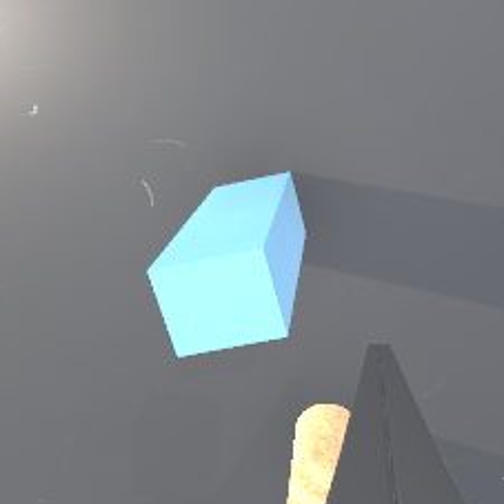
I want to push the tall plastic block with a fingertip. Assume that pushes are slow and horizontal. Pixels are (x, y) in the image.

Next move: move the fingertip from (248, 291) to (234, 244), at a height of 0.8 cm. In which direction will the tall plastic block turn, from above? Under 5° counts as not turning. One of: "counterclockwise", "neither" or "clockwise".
clockwise

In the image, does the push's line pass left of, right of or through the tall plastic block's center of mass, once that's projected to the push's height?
Left of it

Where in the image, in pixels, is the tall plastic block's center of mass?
(244, 247)

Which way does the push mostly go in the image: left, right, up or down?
up
